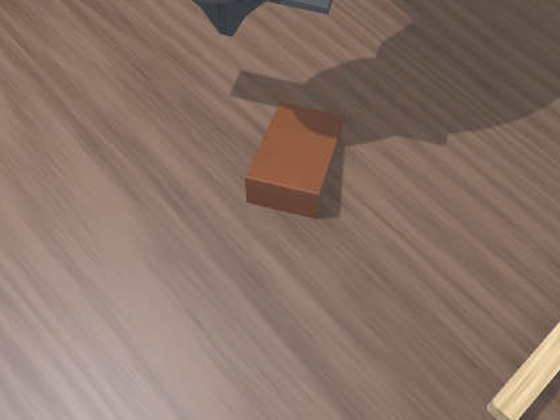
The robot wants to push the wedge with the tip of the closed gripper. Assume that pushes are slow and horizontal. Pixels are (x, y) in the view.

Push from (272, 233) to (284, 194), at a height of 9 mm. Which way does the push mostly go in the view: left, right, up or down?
up

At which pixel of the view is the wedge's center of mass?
(293, 164)

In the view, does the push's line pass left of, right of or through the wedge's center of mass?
Through it

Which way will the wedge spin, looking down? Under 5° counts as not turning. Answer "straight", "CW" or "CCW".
straight
